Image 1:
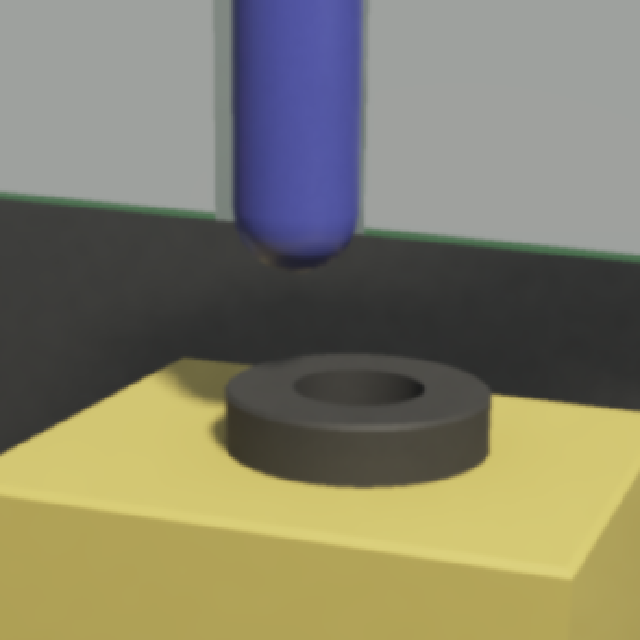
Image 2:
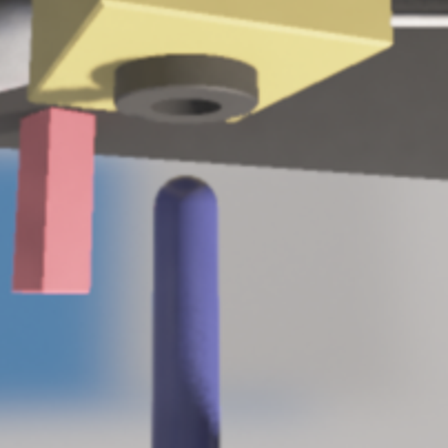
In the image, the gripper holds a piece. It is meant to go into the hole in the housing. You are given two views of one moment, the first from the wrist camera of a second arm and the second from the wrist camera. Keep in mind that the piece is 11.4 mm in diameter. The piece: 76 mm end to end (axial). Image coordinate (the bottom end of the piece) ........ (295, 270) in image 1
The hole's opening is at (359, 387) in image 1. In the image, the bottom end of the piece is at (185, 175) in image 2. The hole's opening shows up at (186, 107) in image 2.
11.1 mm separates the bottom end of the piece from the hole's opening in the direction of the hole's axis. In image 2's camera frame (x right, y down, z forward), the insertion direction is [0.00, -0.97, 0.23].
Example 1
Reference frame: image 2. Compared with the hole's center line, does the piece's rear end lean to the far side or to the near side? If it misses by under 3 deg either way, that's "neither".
neither
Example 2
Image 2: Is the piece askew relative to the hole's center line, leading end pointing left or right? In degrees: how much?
0 deg
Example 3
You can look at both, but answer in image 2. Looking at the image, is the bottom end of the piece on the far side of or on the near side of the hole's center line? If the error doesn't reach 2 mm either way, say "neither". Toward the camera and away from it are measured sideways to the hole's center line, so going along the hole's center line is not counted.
far side
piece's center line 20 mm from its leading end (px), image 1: (296, 45)
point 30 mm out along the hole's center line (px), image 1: (365, 60)
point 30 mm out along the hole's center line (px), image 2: (186, 284)
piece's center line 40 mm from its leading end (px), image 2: (185, 414)
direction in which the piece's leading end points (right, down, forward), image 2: [0.00, -0.97, 0.23]
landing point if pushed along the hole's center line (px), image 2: (185, 115)
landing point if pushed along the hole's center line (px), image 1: (294, 385)
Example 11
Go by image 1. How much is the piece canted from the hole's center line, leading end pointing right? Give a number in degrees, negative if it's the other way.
0
